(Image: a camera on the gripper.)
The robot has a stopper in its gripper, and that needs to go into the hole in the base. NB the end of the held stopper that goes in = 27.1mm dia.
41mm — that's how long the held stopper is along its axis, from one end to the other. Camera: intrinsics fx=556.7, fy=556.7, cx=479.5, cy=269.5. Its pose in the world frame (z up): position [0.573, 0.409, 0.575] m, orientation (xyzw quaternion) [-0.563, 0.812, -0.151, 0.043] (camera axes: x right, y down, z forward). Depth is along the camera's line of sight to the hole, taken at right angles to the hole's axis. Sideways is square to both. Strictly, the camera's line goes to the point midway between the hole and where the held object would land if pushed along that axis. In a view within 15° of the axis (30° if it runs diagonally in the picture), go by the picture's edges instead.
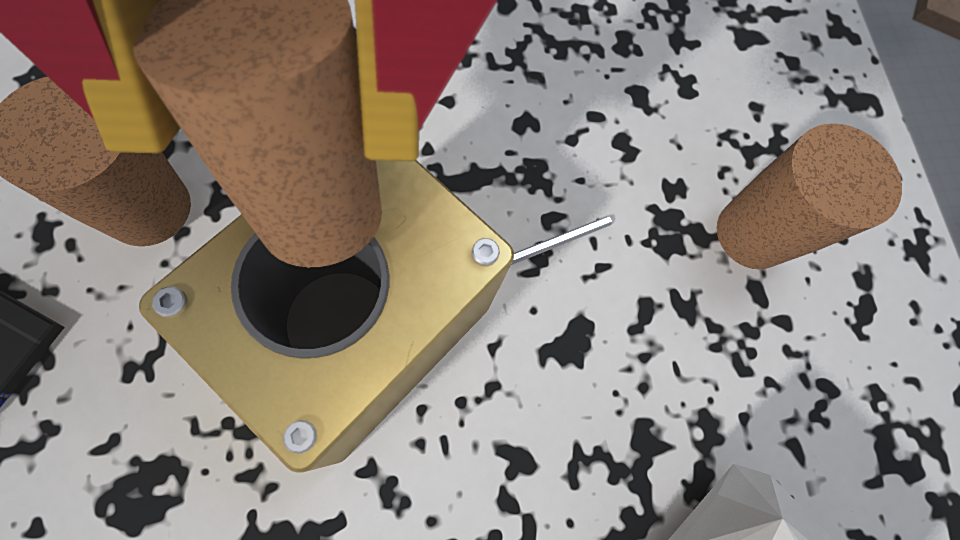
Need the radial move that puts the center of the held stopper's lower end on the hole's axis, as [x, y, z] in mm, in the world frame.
[-10.1, 6.0, 0.0]
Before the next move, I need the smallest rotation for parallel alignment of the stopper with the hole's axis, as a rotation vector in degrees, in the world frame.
[0, -18, 0]
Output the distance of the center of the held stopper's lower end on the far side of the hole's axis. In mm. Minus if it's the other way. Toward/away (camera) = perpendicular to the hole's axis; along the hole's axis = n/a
8.9
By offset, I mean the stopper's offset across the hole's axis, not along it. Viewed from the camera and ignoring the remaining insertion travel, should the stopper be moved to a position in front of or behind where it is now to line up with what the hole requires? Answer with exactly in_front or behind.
in_front
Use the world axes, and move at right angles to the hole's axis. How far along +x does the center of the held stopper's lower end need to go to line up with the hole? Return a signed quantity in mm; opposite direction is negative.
-10.1
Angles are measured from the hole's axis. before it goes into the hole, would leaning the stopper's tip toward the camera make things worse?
yes
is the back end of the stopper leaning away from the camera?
yes
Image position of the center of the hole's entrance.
(310, 279)
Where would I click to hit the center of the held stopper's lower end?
(321, 217)
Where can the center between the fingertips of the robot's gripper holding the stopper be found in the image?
(276, 134)
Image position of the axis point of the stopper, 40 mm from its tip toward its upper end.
(248, 33)
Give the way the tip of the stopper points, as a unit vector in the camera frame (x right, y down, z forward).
[0.01, 0.55, 0.83]
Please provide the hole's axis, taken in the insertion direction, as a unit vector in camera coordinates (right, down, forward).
[-0.10, 0.29, 0.95]
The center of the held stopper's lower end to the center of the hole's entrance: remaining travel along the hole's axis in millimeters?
4.7 mm
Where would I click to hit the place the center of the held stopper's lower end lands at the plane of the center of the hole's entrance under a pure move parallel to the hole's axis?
(325, 225)
